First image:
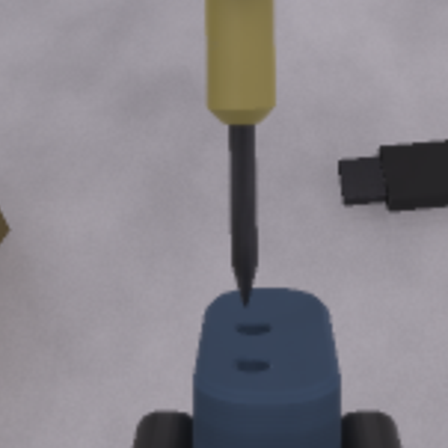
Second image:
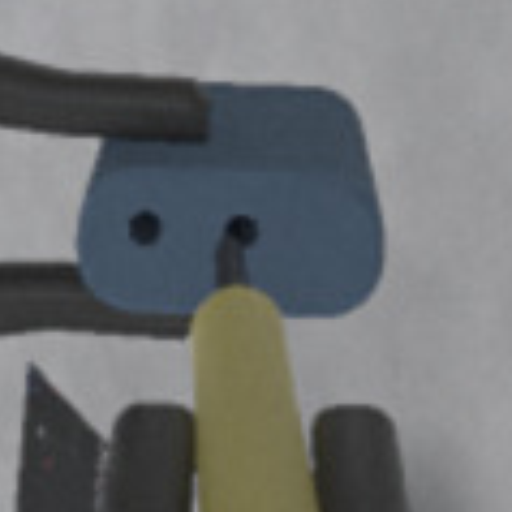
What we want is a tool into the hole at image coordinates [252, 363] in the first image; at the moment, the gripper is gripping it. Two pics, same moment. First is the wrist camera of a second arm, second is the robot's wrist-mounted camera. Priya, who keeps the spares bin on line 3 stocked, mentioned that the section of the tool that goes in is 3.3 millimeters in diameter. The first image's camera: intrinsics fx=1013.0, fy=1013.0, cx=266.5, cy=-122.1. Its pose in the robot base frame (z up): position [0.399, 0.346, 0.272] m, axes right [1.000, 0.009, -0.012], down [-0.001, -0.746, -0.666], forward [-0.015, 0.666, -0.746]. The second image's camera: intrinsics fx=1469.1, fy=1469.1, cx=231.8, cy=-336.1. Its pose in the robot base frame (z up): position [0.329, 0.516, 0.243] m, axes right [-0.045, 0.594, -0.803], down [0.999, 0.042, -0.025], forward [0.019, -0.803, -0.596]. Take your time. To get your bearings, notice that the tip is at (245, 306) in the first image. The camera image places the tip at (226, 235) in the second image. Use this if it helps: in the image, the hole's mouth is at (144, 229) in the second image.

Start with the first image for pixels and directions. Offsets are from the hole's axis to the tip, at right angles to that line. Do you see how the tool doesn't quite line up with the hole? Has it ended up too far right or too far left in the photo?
It's ended up too far left.

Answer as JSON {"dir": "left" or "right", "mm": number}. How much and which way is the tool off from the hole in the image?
{"dir": "left", "mm": 1}

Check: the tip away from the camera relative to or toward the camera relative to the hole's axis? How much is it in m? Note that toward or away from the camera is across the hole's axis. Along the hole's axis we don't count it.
Away, 0.009 m

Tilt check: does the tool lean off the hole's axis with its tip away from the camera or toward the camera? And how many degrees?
Toward, 4 degrees

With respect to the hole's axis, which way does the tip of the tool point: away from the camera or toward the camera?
Toward

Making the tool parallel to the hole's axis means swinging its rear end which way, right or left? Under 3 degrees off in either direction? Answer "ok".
ok

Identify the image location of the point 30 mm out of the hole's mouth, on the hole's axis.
(252, 93)

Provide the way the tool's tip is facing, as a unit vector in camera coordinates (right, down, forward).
[0.02, 0.99, -0.14]

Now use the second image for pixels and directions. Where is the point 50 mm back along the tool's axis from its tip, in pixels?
(255, 489)

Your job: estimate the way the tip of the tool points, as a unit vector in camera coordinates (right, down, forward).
[-0.05, 0.00, 1.00]

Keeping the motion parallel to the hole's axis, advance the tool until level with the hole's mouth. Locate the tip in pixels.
(227, 224)

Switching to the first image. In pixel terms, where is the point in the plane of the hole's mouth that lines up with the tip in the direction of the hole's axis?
(245, 333)

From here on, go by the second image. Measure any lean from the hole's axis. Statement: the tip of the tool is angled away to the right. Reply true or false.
false

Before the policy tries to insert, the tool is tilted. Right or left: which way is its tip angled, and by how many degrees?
Left, 4 degrees
